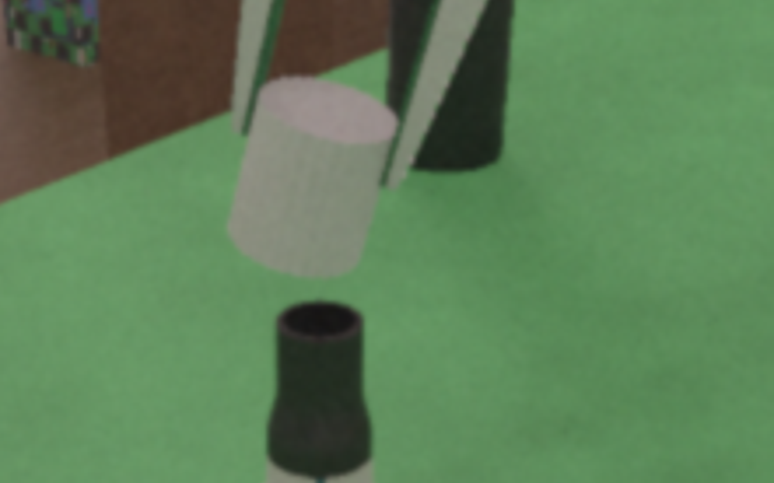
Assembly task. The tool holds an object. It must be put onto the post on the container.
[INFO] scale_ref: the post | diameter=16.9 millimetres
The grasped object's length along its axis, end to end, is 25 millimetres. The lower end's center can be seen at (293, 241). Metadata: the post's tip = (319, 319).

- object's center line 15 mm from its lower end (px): (314, 165)
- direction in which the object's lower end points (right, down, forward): [-0.22, 0.77, 0.59]
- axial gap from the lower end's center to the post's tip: 19 mm
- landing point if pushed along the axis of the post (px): (294, 334)
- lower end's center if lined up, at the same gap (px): (320, 227)
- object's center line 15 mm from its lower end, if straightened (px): (293, 161)
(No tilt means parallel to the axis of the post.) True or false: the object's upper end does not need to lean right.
true
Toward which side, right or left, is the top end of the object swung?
right
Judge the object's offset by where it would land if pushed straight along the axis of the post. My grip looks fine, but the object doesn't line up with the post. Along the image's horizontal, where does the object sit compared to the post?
To the left of it.
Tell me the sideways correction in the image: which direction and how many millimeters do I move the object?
Right, 5 mm
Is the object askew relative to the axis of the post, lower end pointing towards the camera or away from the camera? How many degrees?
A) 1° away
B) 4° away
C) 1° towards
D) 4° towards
B
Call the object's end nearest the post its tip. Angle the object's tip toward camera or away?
toward
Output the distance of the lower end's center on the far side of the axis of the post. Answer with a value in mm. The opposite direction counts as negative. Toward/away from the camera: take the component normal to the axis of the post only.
-6
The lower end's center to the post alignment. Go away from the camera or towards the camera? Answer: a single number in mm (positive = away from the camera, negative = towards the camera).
6
